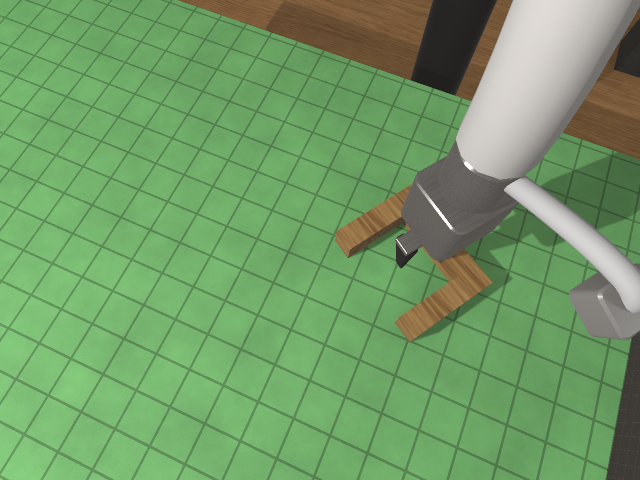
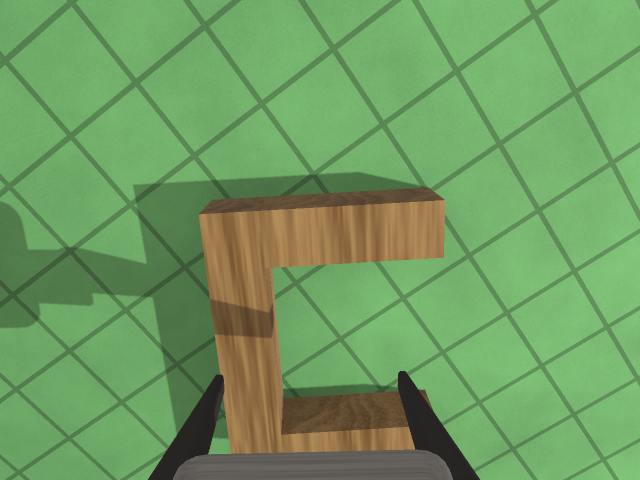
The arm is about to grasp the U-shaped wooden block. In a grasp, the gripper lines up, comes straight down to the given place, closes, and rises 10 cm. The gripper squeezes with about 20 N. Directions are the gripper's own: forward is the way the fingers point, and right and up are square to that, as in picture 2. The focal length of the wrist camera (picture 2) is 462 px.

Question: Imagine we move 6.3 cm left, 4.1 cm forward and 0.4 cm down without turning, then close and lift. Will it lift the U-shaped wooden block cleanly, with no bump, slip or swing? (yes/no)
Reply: no

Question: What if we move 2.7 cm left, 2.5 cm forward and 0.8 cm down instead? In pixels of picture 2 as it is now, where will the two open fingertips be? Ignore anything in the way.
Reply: (170, 366) and (322, 363)

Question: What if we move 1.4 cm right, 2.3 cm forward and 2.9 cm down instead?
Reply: (270, 407) and (417, 404)

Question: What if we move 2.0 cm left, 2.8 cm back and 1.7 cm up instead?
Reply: (136, 388) and (352, 384)

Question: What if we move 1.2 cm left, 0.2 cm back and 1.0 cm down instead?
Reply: (192, 411) and (365, 407)
